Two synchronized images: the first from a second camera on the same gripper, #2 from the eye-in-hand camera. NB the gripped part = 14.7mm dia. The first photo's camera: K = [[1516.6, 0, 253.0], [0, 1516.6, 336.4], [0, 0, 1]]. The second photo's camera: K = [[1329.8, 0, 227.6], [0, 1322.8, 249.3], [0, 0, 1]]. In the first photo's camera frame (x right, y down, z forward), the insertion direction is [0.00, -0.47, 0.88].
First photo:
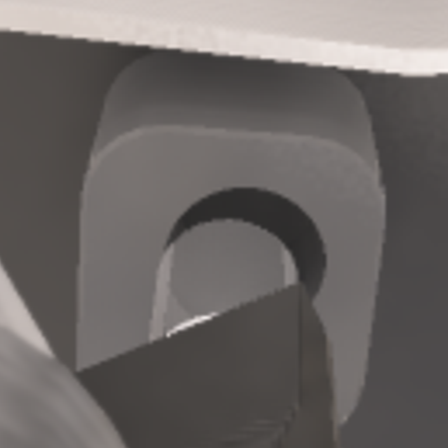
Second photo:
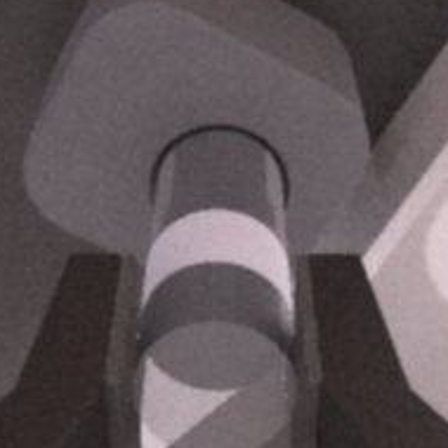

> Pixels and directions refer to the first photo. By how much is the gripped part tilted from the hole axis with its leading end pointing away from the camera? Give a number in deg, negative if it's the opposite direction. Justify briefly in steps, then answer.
If it were straight, the gripped part would be seen about 26° from end-on
It's seen about 26° from end-on
Its back end leans 26 - 26 = 0°
Final answer: 0

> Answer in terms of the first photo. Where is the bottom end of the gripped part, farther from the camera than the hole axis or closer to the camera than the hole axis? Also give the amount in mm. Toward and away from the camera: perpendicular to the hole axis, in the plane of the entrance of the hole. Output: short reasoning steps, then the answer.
The first photo: leading end at (227, 279), hole at (245, 262)
The second photo: leading end at (219, 184), hole at (219, 189)
Let g be the gap along the axis, d the offset away from the first photo's camera, and s the offset to the right in the first photo
s ≈ -1.8 mm
In the first photo it looks 1.9 mm out along the axis: 0.42 g + 0.91 d + 0.01 s = 1.9
In the second photo it looks -0.6 mm out along the axis: 0.42 g - 0.39 d + 0.82 s = -0.6
Solving: g = 2.8 mm, d = 0.8 mm
Final answer: 0.8 mm farther
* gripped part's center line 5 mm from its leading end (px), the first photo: (227, 301)
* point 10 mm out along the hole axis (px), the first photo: (244, 304)
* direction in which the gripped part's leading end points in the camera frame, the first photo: [0.00, -0.47, 0.88]
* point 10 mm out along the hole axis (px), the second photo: (218, 226)
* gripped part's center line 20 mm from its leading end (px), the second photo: (217, 263)
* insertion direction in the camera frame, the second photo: [0.00, -0.47, 0.89]
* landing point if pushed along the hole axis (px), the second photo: (219, 175)
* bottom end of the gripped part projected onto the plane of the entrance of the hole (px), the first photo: (228, 268)

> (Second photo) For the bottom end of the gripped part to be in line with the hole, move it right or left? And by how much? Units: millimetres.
0.1 mm left

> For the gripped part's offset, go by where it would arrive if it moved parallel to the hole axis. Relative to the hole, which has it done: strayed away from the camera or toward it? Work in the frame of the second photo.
toward
